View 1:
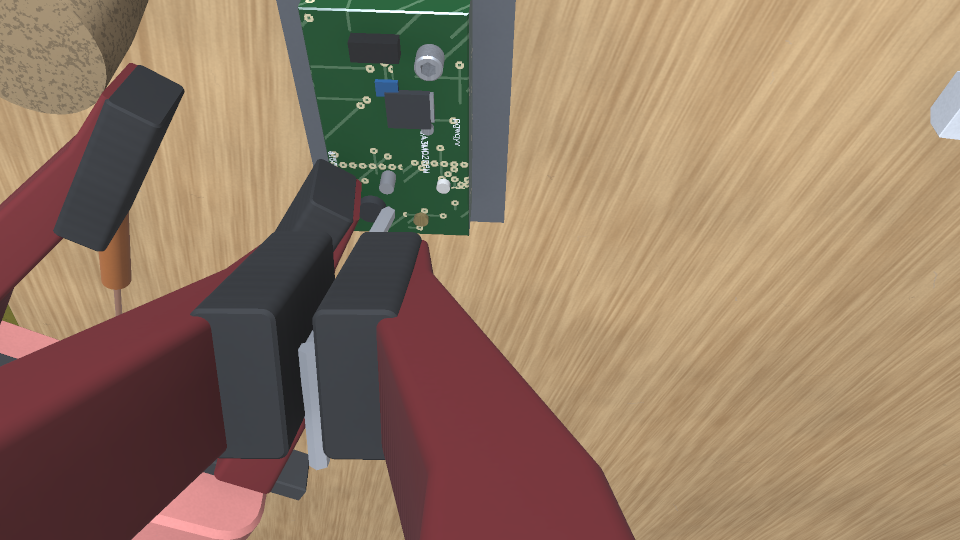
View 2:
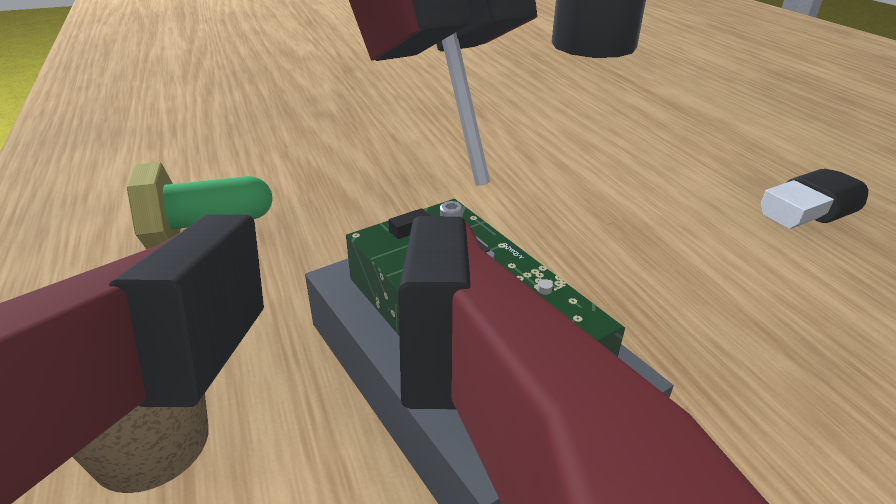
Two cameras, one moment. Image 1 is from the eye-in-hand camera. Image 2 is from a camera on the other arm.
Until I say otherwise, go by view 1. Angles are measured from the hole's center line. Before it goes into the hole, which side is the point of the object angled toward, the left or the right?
It's angled toward the right.
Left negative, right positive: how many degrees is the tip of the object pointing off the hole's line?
7°
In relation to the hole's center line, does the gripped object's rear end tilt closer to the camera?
Yes
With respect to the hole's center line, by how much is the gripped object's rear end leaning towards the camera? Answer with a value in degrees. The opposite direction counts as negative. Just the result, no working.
22
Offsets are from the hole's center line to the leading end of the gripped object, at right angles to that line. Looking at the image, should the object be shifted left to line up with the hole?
No
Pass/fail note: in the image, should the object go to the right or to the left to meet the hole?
To the right
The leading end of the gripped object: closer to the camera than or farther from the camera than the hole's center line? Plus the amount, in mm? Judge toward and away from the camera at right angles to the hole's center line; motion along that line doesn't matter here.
24 mm farther
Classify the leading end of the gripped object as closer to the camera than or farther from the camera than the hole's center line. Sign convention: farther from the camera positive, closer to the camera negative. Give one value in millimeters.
24
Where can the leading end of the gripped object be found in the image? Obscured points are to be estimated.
(388, 212)
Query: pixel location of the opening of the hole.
(428, 69)
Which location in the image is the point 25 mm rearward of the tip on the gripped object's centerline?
(361, 262)
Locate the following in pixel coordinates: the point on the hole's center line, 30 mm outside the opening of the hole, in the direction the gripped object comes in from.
(412, 162)
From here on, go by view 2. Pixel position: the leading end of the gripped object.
(482, 183)
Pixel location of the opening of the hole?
(451, 206)
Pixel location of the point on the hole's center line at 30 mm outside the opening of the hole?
(453, 98)
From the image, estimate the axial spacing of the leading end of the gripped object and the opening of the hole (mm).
20
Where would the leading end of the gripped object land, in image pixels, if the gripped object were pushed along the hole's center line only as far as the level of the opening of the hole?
(478, 257)
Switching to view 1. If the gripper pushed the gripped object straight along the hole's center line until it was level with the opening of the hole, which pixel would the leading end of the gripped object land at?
(400, 153)
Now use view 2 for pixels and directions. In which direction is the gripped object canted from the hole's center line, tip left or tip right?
Right
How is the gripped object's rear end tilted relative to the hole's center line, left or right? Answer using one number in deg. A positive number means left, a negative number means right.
15
